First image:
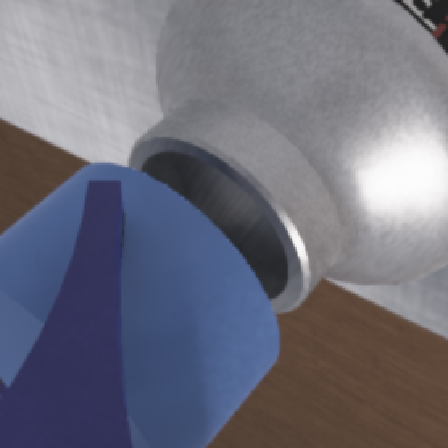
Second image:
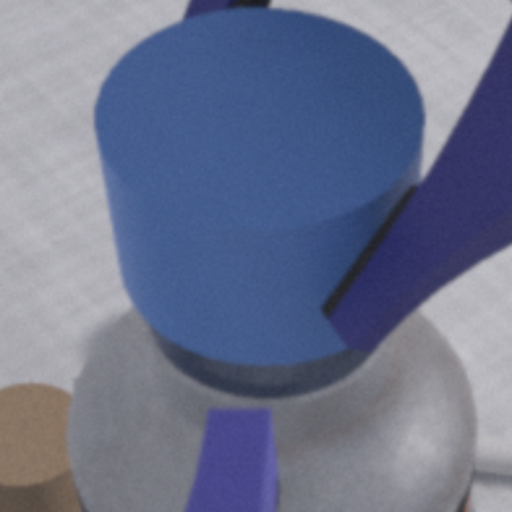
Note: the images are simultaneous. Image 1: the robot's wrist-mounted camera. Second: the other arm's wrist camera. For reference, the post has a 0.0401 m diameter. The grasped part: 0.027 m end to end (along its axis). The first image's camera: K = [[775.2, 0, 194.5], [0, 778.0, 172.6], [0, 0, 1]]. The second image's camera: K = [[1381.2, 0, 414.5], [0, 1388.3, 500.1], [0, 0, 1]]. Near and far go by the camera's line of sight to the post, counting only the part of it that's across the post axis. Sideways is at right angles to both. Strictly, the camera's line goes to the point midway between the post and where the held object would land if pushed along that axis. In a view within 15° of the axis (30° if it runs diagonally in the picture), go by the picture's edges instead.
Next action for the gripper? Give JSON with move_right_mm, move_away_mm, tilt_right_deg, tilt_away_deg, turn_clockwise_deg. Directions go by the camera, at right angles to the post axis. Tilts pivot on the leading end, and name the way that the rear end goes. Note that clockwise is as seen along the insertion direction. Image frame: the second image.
{"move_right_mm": -0.2, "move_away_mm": -0.2, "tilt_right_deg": 0, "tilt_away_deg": 0, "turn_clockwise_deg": 0}
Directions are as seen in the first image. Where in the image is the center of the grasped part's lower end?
(169,272)
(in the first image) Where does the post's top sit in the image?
(210,229)
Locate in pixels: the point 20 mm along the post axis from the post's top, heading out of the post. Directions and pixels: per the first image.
(133,306)
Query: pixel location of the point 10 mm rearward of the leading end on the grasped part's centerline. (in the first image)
(129,312)
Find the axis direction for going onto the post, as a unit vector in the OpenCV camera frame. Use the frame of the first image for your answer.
[0.63, -0.58, 0.52]
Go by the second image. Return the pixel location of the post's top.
(269,304)
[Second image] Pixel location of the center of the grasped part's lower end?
(268,252)
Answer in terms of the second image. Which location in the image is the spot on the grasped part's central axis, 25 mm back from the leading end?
(261,123)
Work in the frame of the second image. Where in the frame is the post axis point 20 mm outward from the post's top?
(264,211)
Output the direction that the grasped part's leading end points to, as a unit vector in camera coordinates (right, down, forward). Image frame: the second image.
[-0.05, 0.56, 0.82]
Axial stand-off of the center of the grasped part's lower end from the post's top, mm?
11.3 mm
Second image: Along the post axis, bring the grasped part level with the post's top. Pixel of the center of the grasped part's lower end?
(270,303)
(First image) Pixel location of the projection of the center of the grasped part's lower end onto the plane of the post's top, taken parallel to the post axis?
(211,229)
